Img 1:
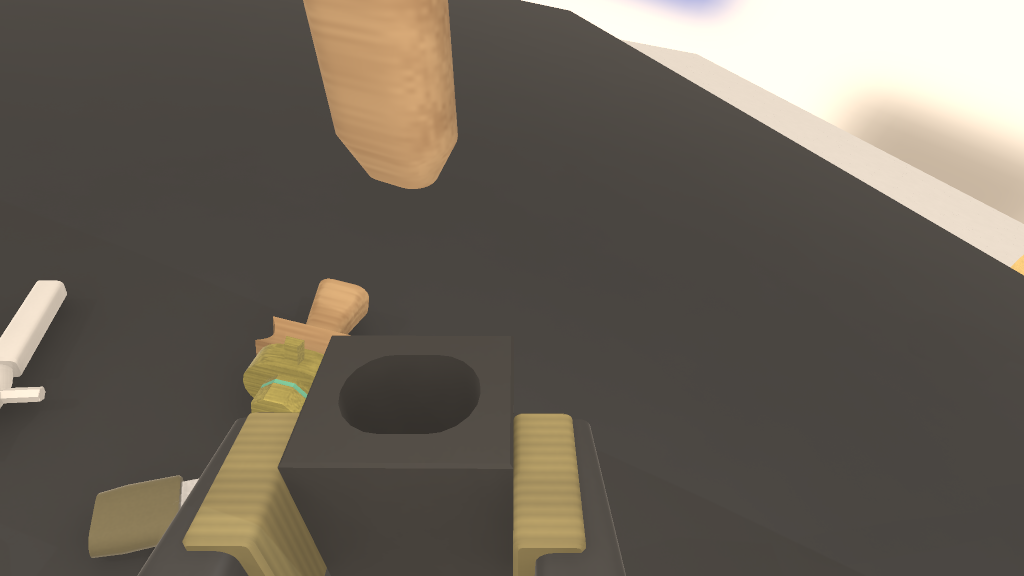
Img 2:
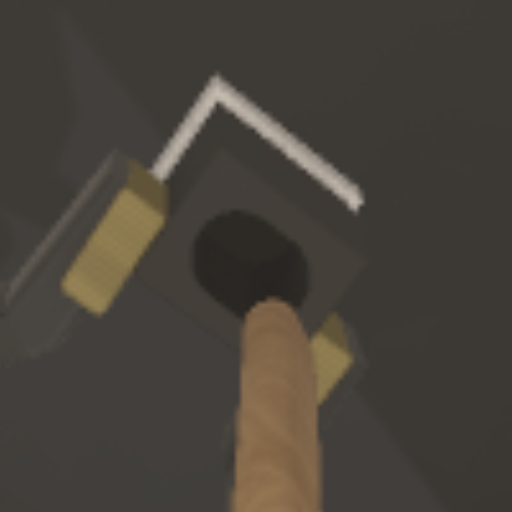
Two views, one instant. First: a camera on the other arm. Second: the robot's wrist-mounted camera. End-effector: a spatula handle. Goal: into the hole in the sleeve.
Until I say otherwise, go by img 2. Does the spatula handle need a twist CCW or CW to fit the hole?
It needs a 27° twist CCW.
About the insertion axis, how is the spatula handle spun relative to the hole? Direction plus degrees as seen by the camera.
CW 27°
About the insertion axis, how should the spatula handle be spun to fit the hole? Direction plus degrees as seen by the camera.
CCW 27°
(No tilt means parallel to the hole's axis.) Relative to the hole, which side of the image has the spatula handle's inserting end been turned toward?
Right
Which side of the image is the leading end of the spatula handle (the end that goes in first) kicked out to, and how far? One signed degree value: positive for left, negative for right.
-3°
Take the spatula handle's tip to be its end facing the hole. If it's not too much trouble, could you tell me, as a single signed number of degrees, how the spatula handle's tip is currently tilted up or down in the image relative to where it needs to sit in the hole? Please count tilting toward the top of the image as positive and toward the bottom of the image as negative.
+4°
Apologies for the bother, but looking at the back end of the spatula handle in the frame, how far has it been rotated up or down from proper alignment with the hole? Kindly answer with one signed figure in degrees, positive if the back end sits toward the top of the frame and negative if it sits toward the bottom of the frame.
-4°
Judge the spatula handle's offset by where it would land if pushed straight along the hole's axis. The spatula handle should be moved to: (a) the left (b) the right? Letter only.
a
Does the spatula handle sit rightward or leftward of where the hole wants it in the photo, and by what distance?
Rightward, 3 mm
